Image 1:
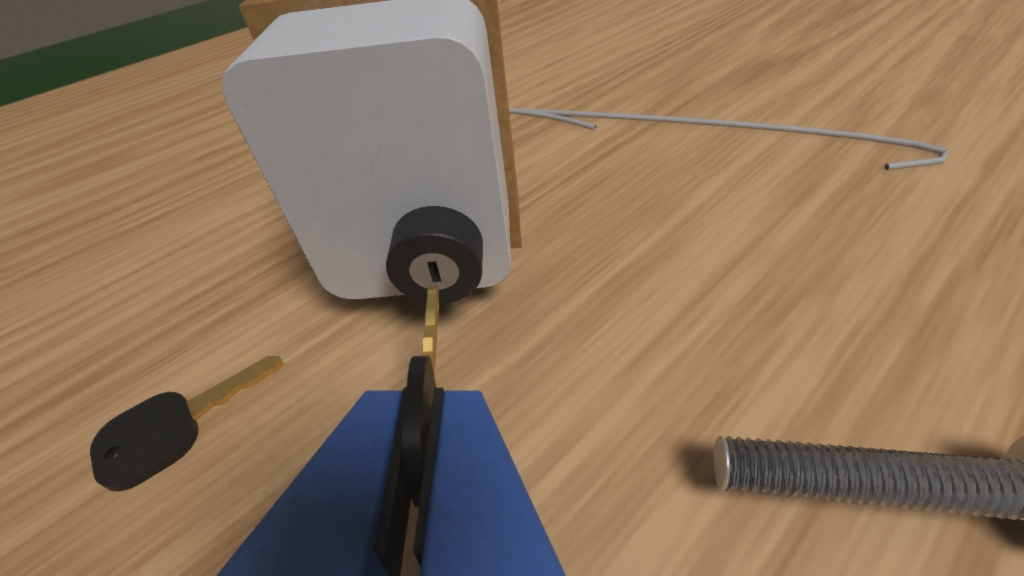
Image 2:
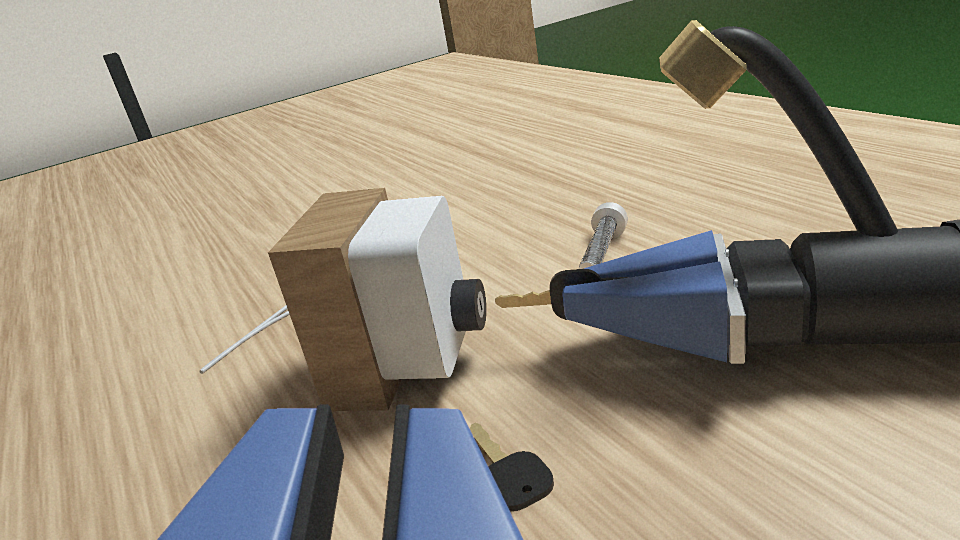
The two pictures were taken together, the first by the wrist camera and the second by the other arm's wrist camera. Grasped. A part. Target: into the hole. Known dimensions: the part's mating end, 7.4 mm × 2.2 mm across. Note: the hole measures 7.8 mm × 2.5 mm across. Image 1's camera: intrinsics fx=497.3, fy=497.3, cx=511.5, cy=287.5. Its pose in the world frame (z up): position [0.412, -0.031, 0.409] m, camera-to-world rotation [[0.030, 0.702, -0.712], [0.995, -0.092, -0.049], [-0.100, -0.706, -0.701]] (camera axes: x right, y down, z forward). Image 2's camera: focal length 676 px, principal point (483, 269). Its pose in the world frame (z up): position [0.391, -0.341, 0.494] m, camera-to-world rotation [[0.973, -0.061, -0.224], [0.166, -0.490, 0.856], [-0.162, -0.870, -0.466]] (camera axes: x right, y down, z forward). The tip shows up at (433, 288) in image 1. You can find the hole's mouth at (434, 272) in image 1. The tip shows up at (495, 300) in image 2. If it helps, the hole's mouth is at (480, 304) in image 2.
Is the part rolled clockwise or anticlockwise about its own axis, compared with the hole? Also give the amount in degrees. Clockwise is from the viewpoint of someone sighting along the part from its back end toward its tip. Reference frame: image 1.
Clockwise, 6 degrees

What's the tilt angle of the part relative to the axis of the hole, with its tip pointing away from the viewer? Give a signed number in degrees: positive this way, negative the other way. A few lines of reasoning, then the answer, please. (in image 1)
If it were straight, the part would be seen about 45° from end-on
It's seen about 44° from end-on
Its back end leans 45 - 44 = 1° toward the viewer, so its tip points away from the viewer
Answer: 1

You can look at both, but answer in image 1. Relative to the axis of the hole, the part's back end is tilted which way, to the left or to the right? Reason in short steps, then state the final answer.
Tip at (433, 288)
50 mm back along its center line: (419, 473)
If it were straight, that would be at (411, 475)
The difference has a component of 7.7 px to the right
At about 5.41 px/mm, that's 7.7 / 5.41 = 1.4 mm
Its back end leans asin(1.4 / 50) = 2° that way, so its tip points to the left
Answer: Right
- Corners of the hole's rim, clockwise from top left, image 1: (426, 261), (436, 260), (441, 281), (432, 282)
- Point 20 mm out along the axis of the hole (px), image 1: (427, 327)
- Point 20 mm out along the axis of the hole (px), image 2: (519, 302)
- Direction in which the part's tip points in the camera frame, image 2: [-0.98, 0.08, 0.20]
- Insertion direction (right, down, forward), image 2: [-0.97, 0.06, 0.22]
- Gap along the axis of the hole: 7.7 mm
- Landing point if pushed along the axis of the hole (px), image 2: (480, 301)
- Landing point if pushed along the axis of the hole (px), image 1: (436, 268)
